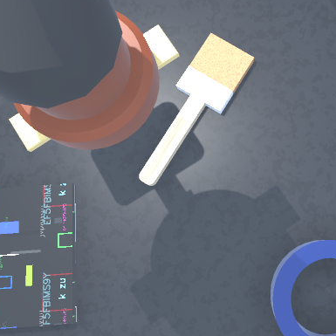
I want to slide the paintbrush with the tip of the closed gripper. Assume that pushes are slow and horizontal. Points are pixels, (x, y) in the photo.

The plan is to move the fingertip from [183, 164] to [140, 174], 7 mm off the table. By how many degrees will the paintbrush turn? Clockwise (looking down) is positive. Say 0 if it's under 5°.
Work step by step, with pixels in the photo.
In the photo, it goes mostly left.
The center of mass is at [200, 97].
The push's line passes below the center of mass.
Pushing left, below the center of mass, turns it clockwise.
Answer: 10
